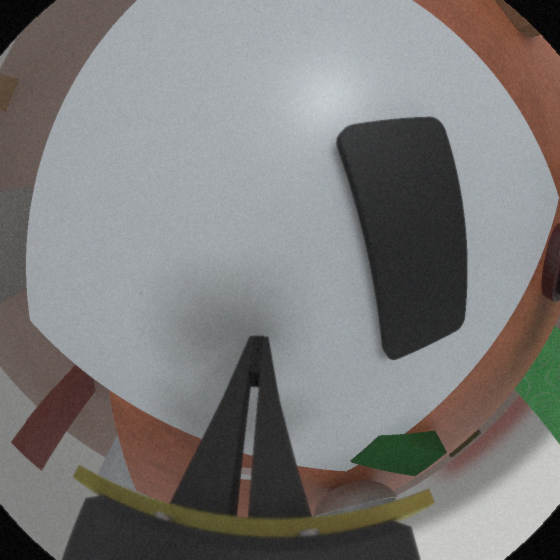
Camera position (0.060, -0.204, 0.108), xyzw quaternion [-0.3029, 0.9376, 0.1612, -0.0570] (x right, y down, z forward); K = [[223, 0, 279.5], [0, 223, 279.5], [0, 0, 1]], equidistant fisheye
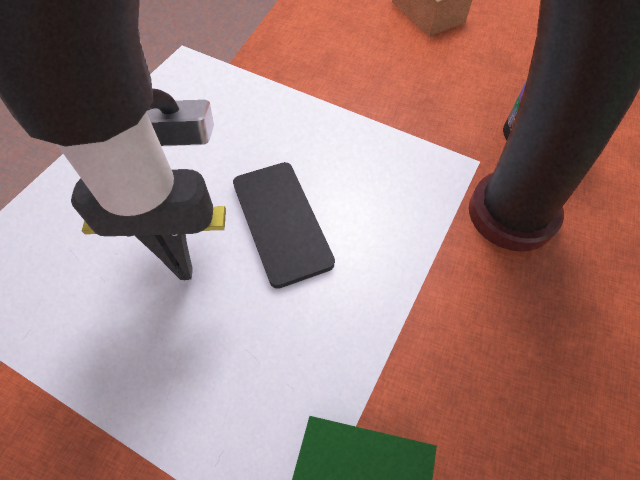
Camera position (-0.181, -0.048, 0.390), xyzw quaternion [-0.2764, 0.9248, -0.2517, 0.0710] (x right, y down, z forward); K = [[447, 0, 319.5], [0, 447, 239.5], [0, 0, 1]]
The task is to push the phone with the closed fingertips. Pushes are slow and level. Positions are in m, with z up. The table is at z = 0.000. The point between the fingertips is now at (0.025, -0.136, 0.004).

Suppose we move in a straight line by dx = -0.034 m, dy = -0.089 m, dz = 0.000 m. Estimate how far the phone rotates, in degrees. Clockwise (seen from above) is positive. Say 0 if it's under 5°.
0

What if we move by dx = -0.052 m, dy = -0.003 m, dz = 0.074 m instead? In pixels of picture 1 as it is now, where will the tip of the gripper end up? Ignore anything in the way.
(356, 483)

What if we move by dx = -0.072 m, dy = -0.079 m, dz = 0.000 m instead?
(429, 303)

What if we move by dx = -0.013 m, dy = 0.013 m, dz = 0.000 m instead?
(265, 366)
